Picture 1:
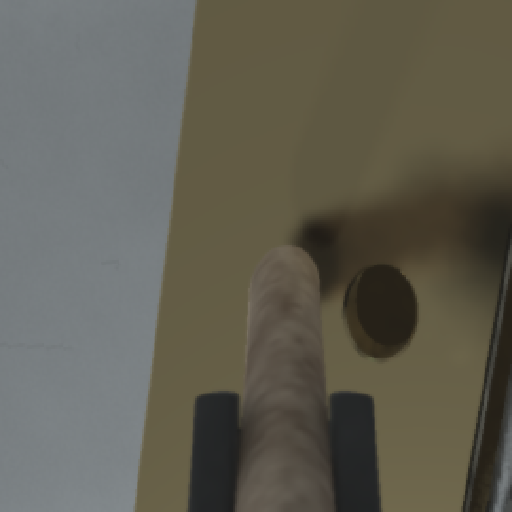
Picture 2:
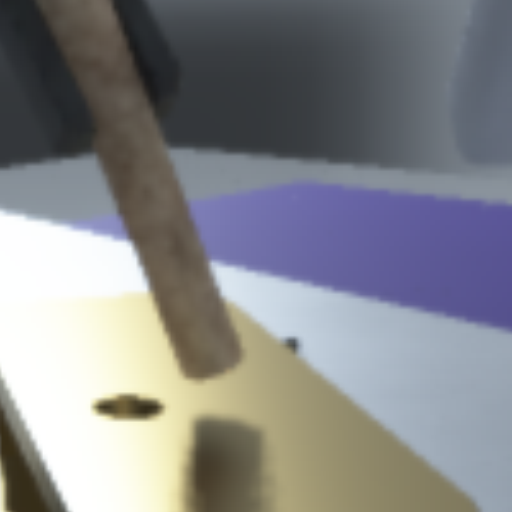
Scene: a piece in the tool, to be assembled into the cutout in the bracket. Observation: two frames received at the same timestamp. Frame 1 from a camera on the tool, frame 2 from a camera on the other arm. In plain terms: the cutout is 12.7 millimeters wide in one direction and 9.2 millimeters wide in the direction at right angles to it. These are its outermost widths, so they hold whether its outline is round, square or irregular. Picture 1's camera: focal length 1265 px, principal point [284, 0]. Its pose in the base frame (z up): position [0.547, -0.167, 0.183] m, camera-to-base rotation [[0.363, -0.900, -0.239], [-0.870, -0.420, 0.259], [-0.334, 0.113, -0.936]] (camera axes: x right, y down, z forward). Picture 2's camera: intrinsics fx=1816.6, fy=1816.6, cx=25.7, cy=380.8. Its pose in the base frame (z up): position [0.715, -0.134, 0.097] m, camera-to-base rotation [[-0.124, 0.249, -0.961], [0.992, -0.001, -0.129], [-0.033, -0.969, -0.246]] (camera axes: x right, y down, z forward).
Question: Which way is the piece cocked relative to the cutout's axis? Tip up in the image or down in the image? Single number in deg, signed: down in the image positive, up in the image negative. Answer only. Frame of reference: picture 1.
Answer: -4
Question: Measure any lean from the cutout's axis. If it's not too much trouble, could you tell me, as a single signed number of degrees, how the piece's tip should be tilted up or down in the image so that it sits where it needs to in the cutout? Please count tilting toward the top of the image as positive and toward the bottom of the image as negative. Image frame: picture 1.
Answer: -4°
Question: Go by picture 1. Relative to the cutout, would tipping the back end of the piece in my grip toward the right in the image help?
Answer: No
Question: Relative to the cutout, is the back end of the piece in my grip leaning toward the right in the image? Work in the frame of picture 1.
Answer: Yes
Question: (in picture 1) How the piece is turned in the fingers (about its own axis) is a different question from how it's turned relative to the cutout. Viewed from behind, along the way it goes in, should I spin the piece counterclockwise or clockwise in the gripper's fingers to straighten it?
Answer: counterclockwise
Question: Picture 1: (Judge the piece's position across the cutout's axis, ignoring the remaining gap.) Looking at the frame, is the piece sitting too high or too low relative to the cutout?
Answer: Too high
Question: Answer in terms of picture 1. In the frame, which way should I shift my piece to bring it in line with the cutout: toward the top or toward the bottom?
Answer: bottom
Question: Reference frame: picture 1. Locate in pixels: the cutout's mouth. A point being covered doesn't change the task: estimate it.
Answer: [380, 312]
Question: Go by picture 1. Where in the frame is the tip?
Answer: [284, 289]
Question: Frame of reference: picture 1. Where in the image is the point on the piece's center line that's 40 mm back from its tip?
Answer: [284, 461]
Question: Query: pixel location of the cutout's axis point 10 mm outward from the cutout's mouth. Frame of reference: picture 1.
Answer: [358, 341]
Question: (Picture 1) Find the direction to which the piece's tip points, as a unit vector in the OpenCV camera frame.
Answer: [0.00, -0.19, 0.98]
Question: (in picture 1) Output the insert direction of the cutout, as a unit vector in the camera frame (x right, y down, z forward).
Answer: [0.33, -0.11, 0.94]
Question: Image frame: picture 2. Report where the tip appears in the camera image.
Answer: [213, 365]
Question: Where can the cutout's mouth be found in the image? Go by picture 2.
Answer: [127, 407]
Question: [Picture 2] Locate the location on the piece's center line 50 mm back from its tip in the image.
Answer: [78, 14]
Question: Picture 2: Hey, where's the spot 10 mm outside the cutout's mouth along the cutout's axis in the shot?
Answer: [126, 335]
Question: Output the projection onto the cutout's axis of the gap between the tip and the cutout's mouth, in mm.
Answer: 5.6 mm
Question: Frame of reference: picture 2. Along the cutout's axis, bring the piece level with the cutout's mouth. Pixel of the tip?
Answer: [213, 405]
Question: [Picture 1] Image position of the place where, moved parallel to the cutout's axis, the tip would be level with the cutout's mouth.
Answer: [298, 275]
